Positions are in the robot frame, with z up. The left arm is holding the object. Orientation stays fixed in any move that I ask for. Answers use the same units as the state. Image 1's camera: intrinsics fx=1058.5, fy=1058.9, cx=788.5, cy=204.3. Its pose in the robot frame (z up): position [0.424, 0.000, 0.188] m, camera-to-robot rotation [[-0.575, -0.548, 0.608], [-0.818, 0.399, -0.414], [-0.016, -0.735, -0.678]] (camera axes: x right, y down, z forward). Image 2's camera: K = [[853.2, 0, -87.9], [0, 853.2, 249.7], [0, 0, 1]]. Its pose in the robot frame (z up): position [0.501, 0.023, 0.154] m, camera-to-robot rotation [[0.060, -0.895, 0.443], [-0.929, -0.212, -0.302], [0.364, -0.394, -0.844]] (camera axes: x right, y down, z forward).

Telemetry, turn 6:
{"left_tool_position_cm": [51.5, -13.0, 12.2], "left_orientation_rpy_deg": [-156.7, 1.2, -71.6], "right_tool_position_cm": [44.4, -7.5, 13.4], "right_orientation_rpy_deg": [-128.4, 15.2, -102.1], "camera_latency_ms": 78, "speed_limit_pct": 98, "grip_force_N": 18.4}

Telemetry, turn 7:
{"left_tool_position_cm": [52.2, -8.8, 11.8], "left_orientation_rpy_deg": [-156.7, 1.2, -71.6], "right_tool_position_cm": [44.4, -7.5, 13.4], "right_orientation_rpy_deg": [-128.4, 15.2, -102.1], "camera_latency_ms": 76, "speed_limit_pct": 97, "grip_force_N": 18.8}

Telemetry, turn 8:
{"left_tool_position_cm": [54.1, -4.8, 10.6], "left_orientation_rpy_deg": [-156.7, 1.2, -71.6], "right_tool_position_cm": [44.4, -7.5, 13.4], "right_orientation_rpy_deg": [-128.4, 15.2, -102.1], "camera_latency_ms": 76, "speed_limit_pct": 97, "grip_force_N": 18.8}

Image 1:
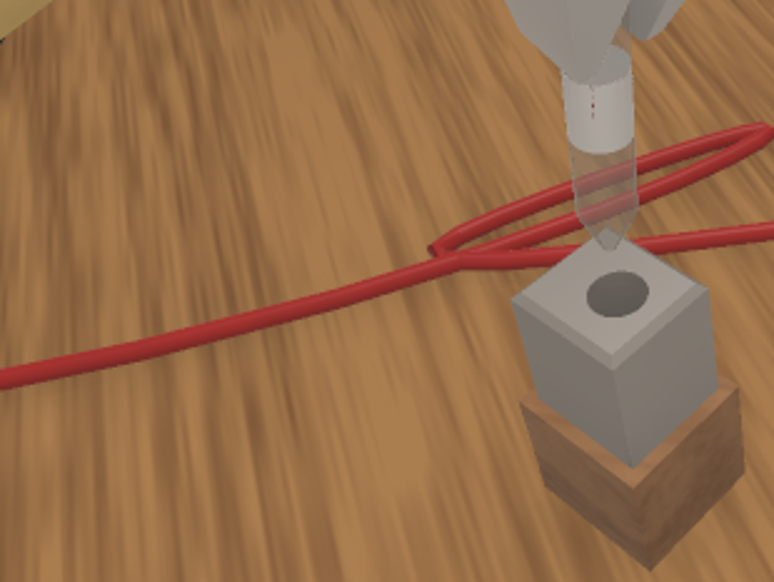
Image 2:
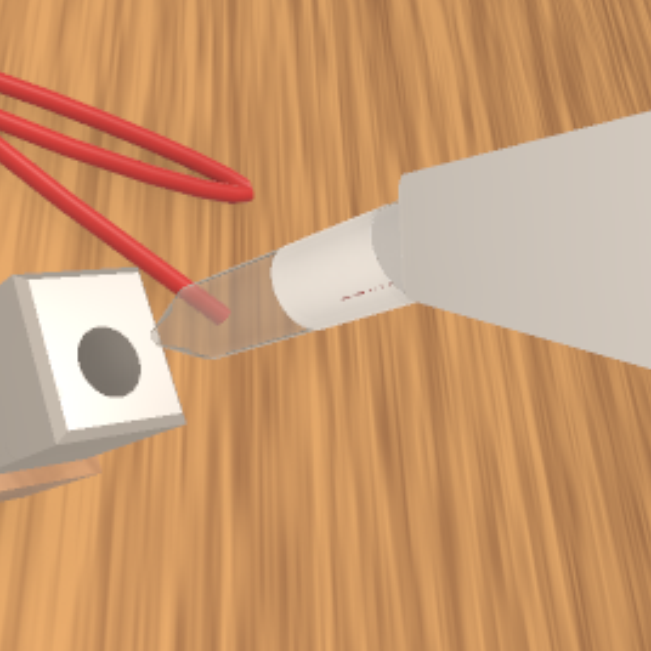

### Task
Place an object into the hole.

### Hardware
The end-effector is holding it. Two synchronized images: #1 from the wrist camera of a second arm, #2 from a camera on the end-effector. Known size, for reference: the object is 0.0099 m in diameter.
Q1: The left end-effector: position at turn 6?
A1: [51.5, -13.0, 12.2]
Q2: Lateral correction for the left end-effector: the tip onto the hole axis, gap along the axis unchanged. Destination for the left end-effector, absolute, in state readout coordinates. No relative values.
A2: [54.1, -4.8, 10.6]
